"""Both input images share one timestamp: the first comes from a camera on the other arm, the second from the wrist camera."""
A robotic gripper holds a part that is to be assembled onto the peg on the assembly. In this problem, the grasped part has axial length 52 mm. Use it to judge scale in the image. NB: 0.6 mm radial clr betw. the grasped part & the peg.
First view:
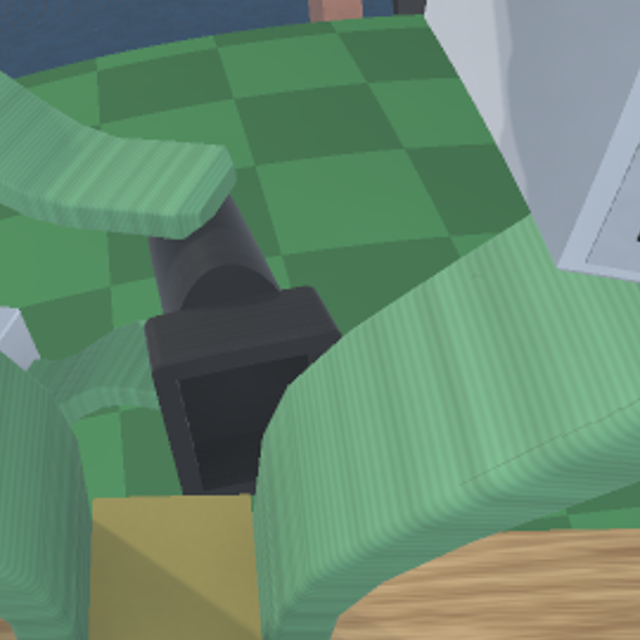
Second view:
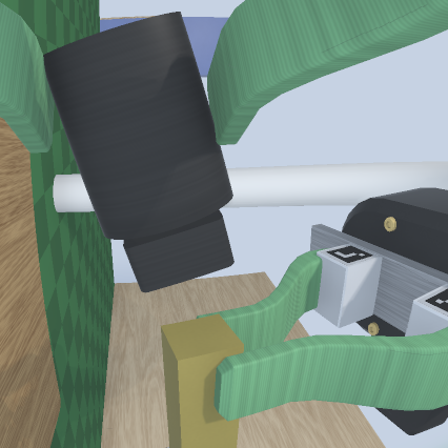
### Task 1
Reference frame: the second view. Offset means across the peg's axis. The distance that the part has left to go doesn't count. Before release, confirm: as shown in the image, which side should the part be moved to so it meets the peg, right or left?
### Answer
Right

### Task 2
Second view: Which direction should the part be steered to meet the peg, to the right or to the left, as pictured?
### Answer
It should be steered to the right.

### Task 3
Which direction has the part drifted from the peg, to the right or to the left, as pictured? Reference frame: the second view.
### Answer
It has drifted to the left.

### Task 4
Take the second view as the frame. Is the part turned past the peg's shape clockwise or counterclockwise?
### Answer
clockwise

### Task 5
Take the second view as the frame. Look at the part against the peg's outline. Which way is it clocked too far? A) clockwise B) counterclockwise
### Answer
A

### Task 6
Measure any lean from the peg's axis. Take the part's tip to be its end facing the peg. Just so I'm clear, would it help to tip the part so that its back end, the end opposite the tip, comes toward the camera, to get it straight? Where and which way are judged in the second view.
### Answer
No

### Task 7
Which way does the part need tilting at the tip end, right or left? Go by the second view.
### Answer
Left

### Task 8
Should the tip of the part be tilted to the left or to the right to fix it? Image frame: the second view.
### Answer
The tip should be tilted to the left.

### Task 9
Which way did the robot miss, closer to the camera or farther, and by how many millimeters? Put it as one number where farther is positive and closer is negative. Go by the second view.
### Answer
+9.4 mm

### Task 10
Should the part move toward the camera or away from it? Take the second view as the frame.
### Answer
toward
